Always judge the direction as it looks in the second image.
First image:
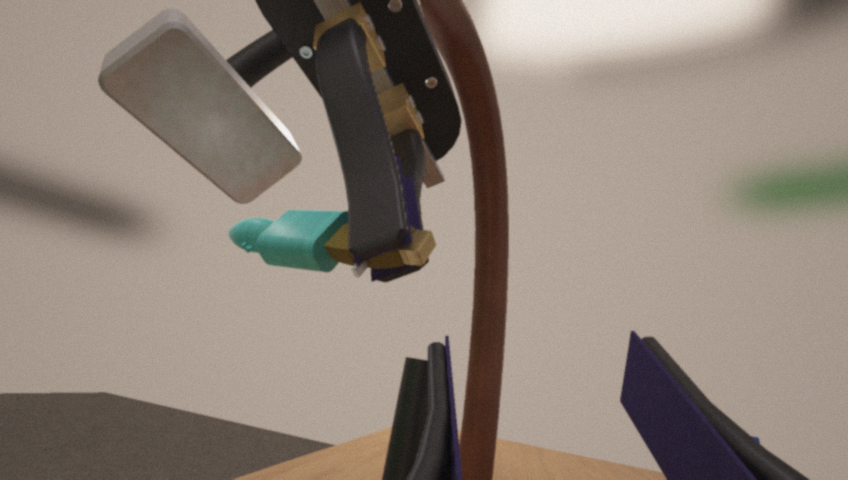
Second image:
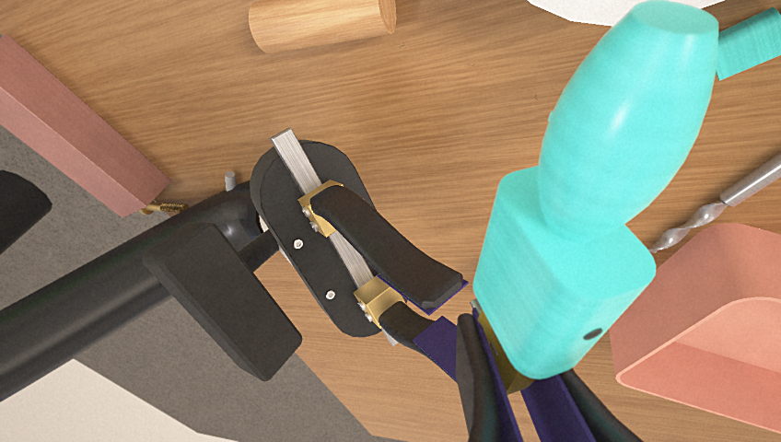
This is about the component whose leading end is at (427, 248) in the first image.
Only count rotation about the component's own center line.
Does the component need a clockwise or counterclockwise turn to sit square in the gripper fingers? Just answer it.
Clockwise

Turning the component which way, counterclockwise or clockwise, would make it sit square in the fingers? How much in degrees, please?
Clockwise, 17 degrees
